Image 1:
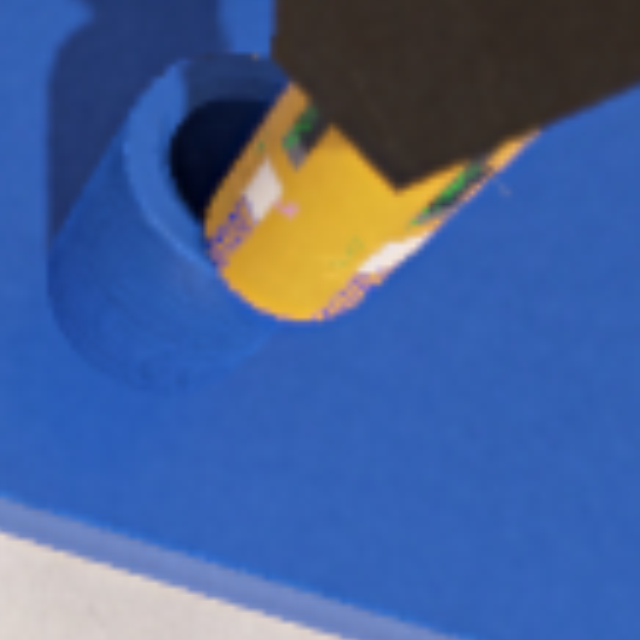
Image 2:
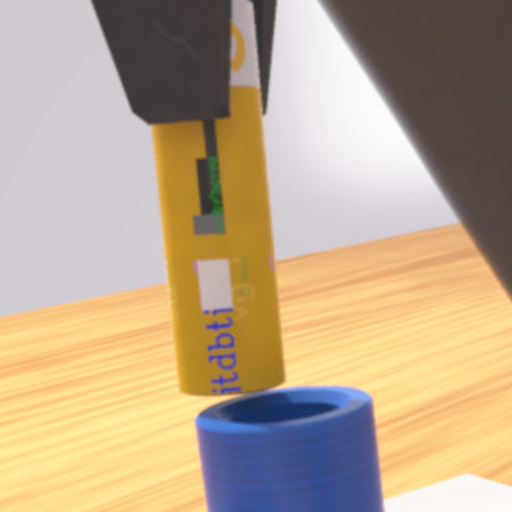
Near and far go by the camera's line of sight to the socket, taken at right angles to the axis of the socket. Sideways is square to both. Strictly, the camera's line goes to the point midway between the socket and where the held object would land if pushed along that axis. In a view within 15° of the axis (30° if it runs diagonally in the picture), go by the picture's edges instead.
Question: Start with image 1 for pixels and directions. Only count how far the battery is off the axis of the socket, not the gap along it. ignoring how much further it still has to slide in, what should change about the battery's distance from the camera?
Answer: make it farther
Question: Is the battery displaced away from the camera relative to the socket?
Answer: No
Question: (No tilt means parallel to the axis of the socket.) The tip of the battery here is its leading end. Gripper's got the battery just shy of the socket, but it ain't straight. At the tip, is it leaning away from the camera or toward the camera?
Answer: Away
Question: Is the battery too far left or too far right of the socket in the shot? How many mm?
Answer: Right, 6.5 mm
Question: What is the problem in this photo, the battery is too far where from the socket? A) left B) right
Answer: B
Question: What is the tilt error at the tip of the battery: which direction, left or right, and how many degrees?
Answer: Right, 2°
